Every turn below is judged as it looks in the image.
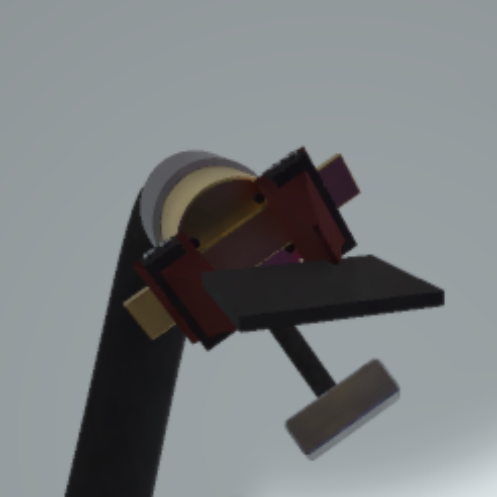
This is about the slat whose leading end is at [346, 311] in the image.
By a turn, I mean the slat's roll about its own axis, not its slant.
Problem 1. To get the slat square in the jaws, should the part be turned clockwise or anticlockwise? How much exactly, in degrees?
Anticlockwise, 29.0 degrees
